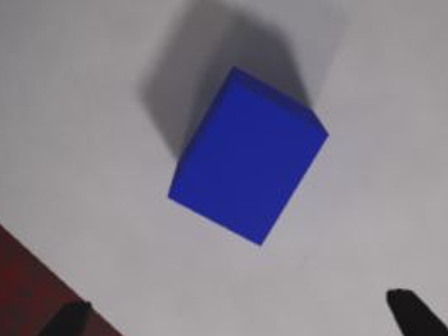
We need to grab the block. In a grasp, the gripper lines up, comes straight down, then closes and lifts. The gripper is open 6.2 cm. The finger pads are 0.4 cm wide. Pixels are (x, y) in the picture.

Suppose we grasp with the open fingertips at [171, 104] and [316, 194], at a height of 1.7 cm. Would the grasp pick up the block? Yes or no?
Yes
